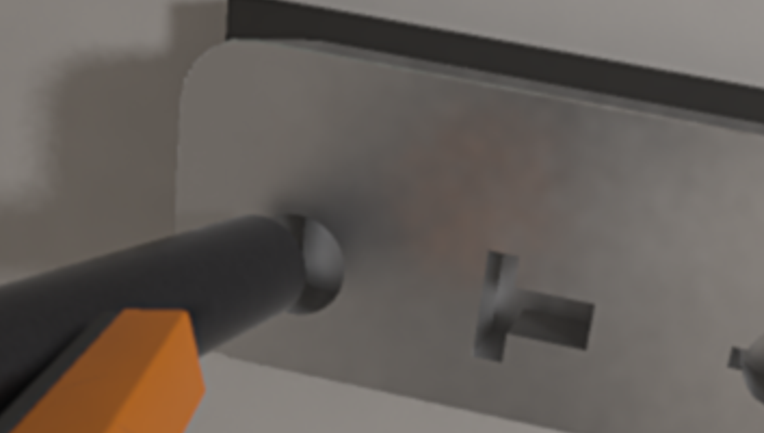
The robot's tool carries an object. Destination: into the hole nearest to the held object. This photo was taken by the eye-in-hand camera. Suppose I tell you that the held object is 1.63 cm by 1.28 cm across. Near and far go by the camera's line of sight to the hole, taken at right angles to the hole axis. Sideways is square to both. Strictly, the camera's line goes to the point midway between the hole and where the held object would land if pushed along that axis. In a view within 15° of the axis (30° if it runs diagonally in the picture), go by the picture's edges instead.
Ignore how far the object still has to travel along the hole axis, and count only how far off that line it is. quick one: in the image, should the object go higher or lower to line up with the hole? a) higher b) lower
b
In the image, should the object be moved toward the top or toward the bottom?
Bottom
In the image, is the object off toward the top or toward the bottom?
Top
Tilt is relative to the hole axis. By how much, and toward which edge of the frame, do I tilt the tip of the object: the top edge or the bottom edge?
2° toward the top edge
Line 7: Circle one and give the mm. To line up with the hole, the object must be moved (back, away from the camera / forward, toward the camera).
Forward, toward the camera, 2 mm
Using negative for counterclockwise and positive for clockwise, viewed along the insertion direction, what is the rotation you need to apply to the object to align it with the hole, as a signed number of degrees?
+8°
